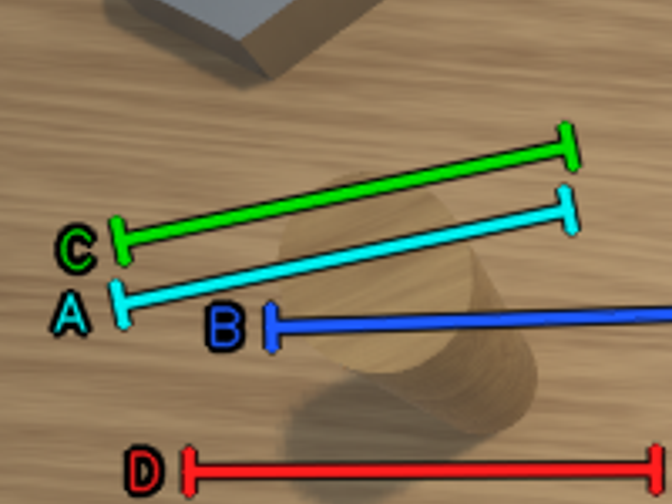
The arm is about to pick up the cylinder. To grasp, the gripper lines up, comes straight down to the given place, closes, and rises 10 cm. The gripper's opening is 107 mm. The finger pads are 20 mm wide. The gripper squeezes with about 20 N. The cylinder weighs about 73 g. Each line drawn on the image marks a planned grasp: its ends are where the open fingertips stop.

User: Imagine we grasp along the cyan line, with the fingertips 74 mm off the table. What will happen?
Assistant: A finger catches its edge, and pushes it aside.
